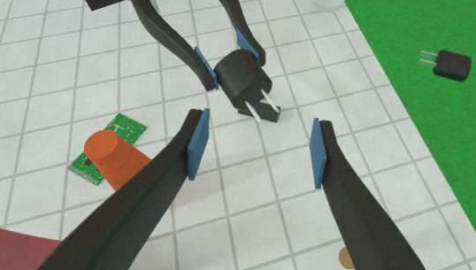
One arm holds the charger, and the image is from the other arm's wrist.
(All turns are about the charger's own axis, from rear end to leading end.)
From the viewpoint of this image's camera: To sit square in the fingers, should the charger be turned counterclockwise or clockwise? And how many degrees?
Clockwise, 23.5°
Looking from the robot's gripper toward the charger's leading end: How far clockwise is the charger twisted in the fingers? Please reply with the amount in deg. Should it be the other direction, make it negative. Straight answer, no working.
23.5
